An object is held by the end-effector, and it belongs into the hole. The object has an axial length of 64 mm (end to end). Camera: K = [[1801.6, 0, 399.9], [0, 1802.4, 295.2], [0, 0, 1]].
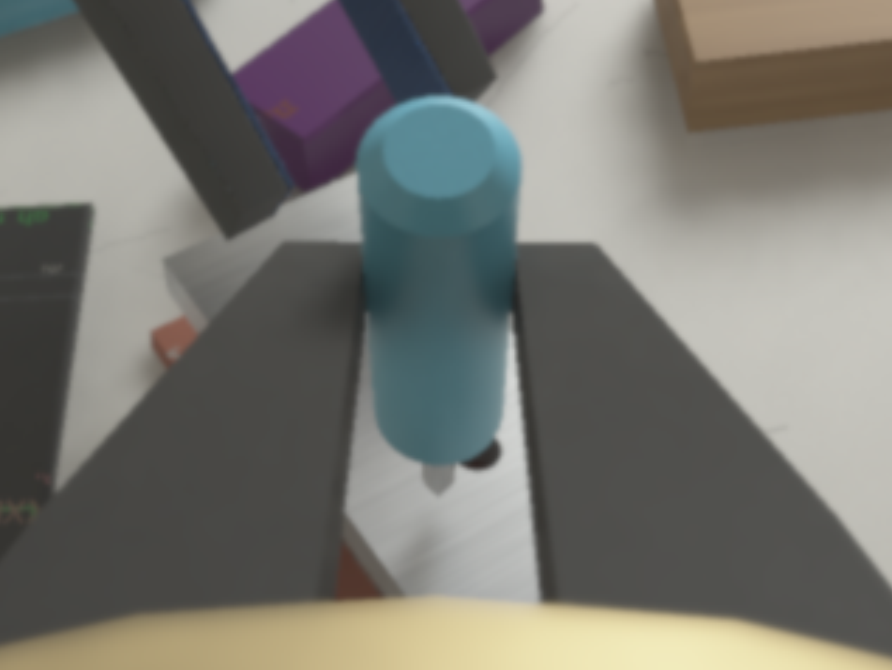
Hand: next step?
Tilt the object's tail end 13° to the far side, pivoting on its tip. Shift the object 4 mm right and 7 mm to the far side. Then push it straight in.
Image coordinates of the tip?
(438, 495)
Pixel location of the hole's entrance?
(476, 450)
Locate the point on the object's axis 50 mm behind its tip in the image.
(439, 247)
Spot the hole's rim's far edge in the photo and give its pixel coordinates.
(477, 430)
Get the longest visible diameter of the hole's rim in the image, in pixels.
50 px
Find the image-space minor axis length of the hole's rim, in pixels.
40 px
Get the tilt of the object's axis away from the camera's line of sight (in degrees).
23°
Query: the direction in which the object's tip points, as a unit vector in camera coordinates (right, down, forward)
[0.02, 0.48, 0.88]
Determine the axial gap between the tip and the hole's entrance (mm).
2 mm
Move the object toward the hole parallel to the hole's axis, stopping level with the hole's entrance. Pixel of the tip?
(438, 503)
